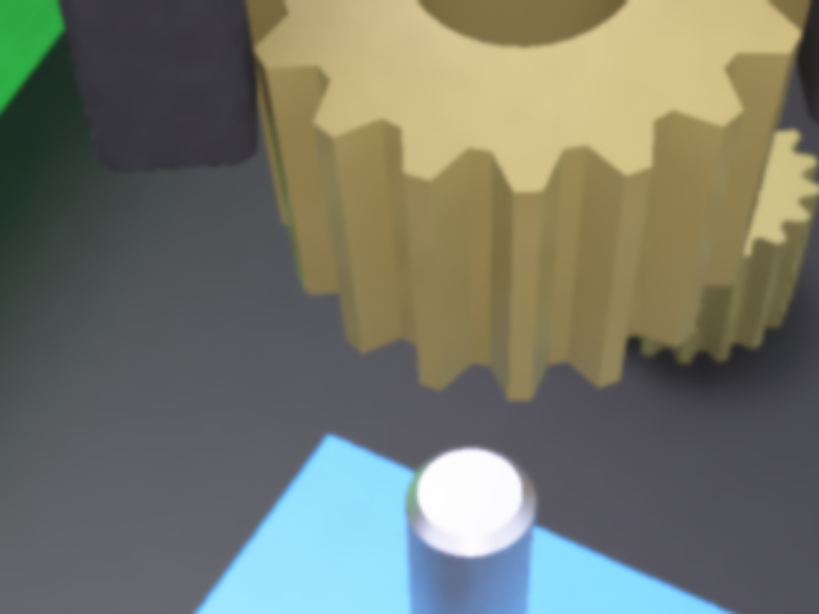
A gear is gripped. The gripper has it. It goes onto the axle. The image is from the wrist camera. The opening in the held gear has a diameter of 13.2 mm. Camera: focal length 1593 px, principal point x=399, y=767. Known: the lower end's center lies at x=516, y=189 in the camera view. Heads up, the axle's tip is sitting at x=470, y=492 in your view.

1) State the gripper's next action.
Swing the gear's upper end 10° away from the viewer, pivoting on its lower end. Move the gear 2.8 mm to the left and 2.0 mm away from the viewer. Then guide it straight on.
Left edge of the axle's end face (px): x=419, y=491
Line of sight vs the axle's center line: 37°
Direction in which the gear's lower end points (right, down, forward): [0.05, 0.29, 0.96]
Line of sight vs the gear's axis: 37°
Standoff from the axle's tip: 34.7 mm
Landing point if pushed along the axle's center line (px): x=502, y=512
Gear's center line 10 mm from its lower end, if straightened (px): x=522, y=57
